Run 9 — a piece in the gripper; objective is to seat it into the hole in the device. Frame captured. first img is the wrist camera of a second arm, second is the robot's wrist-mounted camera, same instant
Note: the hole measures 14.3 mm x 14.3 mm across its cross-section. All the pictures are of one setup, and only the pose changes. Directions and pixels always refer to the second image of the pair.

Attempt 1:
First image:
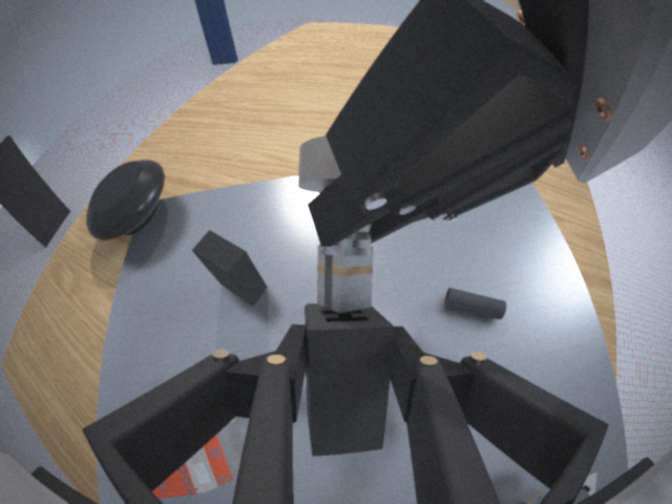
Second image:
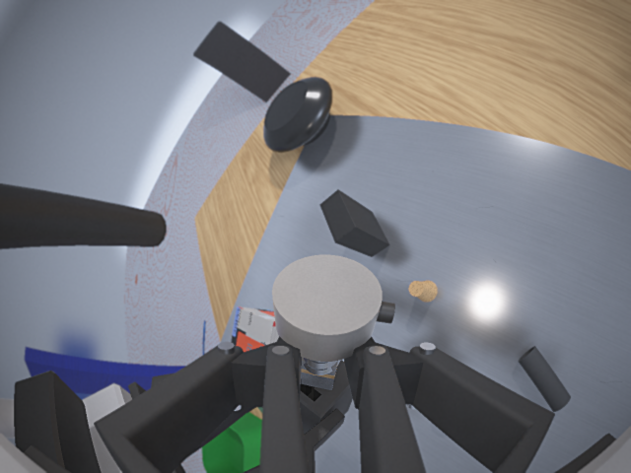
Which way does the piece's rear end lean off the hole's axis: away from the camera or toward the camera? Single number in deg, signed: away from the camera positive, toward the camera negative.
0

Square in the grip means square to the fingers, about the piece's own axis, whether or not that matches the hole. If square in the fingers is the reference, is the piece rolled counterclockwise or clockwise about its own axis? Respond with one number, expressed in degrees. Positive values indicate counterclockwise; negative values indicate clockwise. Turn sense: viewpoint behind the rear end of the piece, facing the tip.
-14

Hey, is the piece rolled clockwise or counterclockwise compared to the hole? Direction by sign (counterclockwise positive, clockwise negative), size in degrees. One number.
28

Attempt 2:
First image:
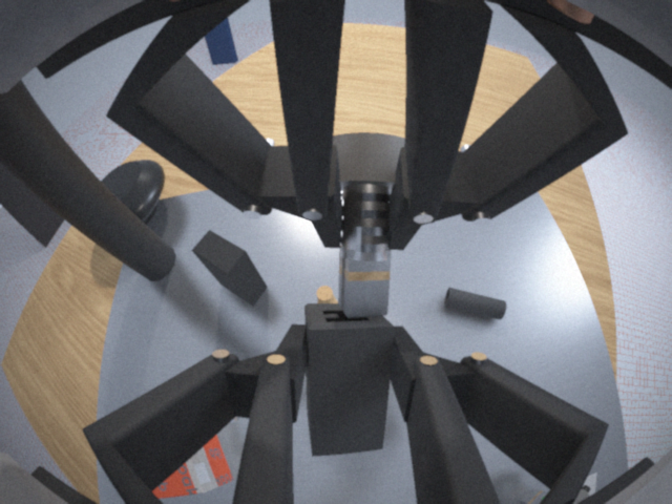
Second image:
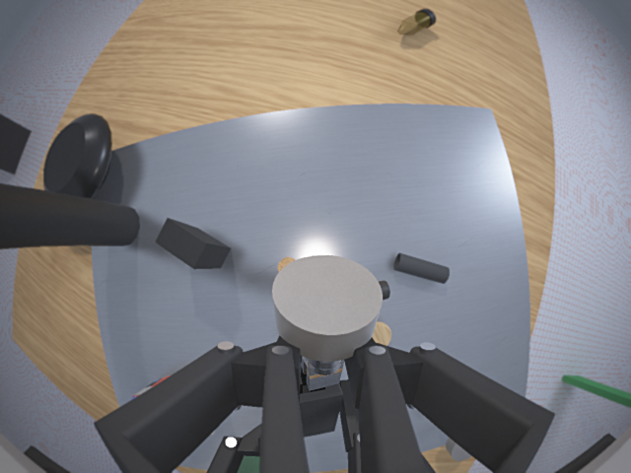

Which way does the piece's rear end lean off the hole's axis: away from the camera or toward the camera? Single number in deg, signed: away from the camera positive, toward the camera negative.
-3

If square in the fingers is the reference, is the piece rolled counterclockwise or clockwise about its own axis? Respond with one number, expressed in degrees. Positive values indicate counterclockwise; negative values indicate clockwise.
16

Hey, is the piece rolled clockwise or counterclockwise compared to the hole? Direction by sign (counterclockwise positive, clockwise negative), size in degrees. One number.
3
